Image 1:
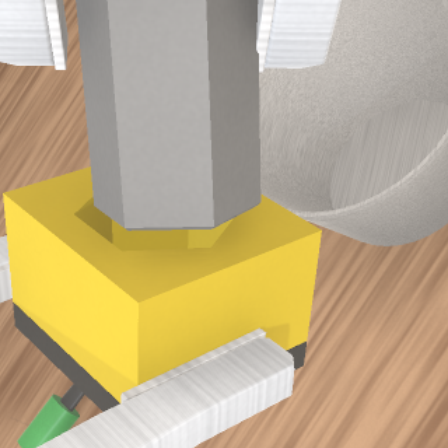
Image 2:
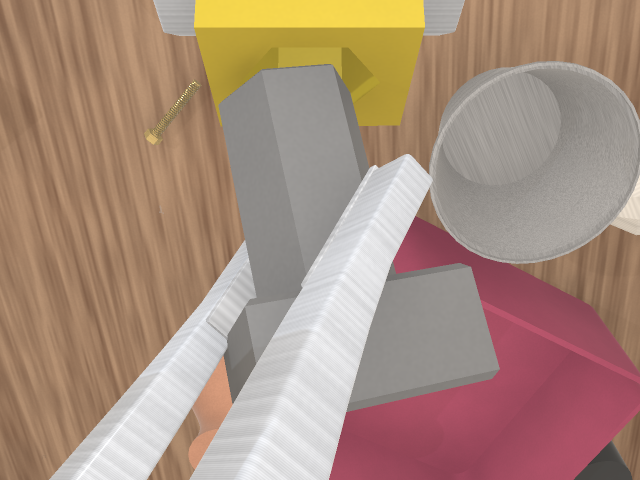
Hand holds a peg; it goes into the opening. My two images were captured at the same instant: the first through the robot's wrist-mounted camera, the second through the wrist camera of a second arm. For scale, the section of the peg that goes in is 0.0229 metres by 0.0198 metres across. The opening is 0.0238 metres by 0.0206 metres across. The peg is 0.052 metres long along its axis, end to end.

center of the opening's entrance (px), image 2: (310, 82)
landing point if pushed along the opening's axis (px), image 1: (176, 223)
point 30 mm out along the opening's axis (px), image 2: (311, 253)
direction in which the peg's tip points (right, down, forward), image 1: [0.05, 0.91, 0.42]
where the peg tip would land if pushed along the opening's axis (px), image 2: (285, 83)
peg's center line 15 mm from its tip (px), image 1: (171, 96)
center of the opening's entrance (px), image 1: (158, 211)
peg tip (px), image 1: (176, 207)
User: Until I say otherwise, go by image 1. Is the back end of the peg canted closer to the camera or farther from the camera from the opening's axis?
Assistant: farther
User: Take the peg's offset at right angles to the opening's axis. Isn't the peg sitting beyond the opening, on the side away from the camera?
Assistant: No
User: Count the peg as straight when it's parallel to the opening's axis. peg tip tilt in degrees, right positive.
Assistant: 4
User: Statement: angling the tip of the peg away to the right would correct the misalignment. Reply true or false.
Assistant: false
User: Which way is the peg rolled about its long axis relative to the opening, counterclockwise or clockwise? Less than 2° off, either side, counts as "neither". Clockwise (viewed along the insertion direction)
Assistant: clockwise
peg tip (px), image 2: (285, 95)
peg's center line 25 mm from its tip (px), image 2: (317, 236)
